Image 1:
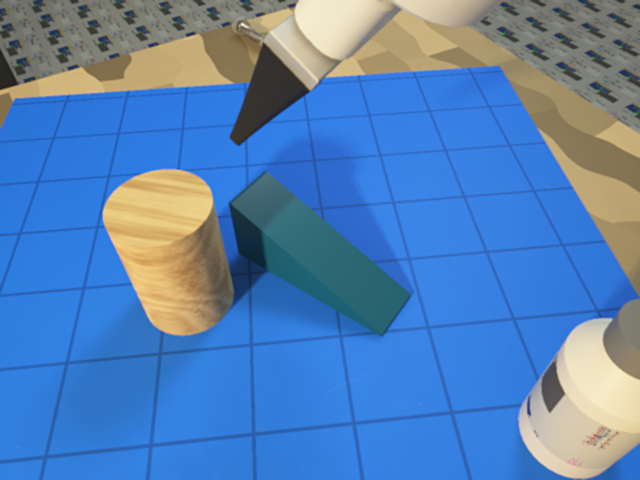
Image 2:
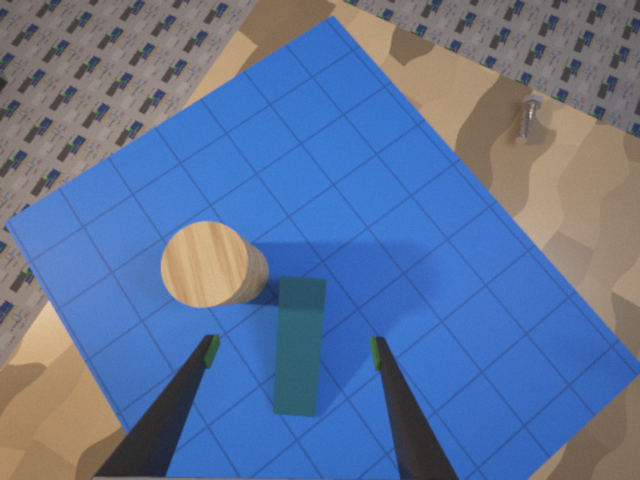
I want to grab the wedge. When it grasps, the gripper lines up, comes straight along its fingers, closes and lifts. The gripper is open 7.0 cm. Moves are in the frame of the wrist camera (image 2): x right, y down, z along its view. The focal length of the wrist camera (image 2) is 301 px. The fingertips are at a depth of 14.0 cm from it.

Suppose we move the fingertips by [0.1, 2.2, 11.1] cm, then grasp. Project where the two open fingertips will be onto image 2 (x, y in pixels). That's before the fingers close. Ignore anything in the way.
[265, 320] and [349, 322]

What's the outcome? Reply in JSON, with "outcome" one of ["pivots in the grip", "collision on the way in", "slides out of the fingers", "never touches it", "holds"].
{"outcome": "holds"}

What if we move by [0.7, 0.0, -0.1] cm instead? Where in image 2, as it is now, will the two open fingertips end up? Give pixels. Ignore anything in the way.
[235, 338] and [386, 340]

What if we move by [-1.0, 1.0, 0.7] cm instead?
[204, 354] and [347, 356]

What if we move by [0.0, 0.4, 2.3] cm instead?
[234, 332] and [363, 334]

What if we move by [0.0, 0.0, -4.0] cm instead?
[180, 377] and [390, 379]

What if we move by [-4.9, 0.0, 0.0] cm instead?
[114, 338] and [265, 340]

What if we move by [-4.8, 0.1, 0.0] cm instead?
[117, 340] and [267, 342]

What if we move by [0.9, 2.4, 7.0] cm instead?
[266, 340] and [366, 341]

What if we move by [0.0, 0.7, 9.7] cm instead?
[261, 307] and [349, 308]
